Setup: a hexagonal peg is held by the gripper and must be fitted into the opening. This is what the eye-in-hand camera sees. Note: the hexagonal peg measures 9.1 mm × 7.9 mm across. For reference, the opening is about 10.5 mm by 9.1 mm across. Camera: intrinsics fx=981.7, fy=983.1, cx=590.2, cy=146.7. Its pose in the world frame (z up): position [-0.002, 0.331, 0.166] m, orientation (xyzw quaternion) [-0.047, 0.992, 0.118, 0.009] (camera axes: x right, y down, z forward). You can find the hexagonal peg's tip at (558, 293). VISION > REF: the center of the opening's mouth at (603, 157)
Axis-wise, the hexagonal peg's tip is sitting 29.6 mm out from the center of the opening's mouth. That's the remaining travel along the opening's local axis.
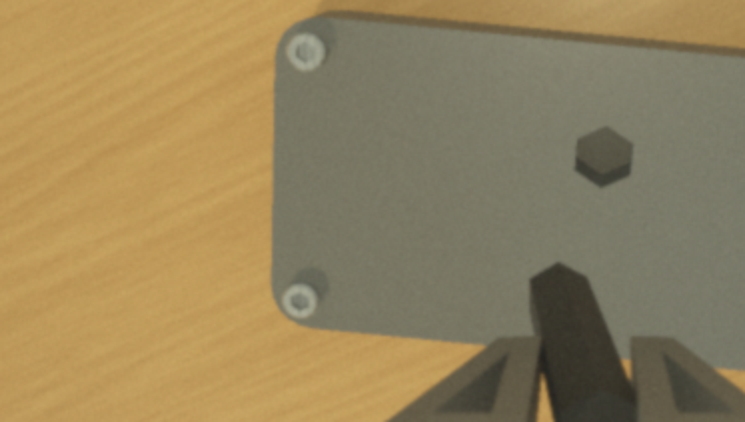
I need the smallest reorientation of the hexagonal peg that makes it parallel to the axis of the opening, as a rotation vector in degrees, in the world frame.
[-3, 9, 0]
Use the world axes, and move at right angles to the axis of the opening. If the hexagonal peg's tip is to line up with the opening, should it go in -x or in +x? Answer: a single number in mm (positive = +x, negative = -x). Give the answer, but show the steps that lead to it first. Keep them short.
Move right ≈ 4.2 mm, along [-1.00, 0.03, 0.00]
Move away from the camera ≈ -12.1 mm, along [0.03, 1.00, 0.00]
x: 4.2 × -1.0 + -12.1 × 0.03 = -4.6 mm
So: -4.6
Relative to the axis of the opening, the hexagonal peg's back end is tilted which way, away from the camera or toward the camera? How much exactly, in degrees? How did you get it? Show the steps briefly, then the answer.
Tip at (558, 293)
30 mm back along its center line: (588, 392)
If it were straight, that would be at (540, 401)
The difference has a component of 13.3 px toward the camera
At about 8.68 px/mm, that's 13.3 / 8.68 = 1.5 mm
Its back end leans asin(1.5 / 30) = 3° that way, so its tip points away from the camera
So: 3° toward
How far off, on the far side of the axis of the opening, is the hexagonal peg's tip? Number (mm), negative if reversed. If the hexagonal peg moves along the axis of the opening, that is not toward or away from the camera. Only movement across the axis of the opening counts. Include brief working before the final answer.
Tip at (558, 293), opening at (603, 157)
Gap along the axis ≈ 29.6 mm
Pushed straight in, it lands at (569, 225)
Its miss has a component of 71.7 px away from the camera
Scale that way ≈ 5.92 px/mm
Offset = 71.7 / 5.92 = 12.1 mm
So: 12.1
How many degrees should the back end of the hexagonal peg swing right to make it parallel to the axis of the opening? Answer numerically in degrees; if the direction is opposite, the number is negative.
-9
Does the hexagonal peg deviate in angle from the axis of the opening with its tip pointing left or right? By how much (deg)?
9° left
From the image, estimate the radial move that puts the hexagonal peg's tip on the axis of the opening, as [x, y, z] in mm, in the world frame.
[-4.6, -12.0, 0.0]
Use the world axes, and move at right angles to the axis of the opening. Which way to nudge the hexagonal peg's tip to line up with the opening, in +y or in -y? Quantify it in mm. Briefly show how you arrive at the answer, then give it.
Move right ≈ 4.2 mm, along [-1.00, 0.03, 0.00]
Move away from the camera ≈ -12.1 mm, along [0.03, 1.00, 0.00]
y: 4.2 × 0.03 + -12.1 × 1.0 = -12.0 mm
So: 12.0 mm -y
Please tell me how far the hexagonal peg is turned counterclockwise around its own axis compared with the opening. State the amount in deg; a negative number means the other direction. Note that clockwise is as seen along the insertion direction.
5
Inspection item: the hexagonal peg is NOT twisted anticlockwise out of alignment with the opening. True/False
False
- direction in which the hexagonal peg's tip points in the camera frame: [-0.14, -0.20, 0.97]
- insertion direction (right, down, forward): [0.03, -0.23, 0.97]
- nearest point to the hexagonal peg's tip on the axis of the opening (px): (600, 212)
